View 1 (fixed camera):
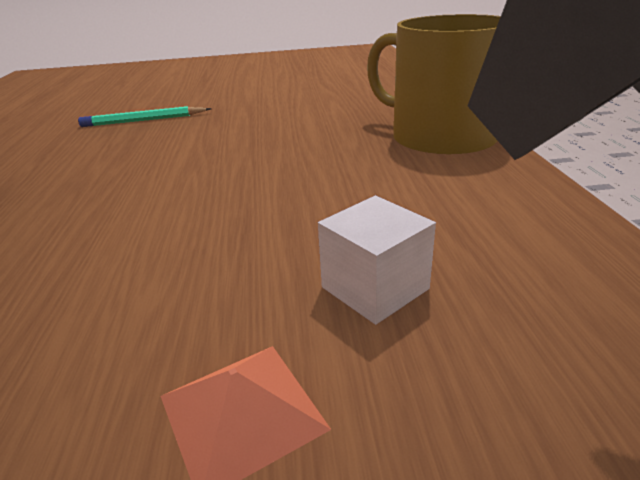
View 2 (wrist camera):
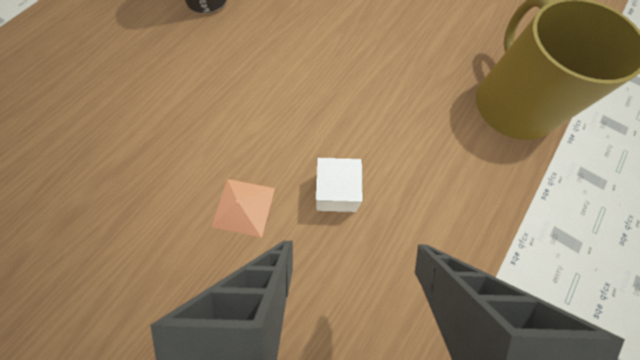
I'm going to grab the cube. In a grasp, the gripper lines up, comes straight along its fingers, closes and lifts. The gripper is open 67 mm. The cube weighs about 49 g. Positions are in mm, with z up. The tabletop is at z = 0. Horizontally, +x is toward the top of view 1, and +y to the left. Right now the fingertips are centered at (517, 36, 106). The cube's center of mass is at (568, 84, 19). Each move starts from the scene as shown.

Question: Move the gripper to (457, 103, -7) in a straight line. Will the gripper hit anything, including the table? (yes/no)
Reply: yes

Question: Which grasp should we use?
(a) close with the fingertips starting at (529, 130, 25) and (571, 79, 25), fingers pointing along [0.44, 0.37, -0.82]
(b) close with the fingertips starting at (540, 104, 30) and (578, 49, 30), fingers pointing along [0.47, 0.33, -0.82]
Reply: (b)

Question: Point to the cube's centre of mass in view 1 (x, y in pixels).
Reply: (375, 256)
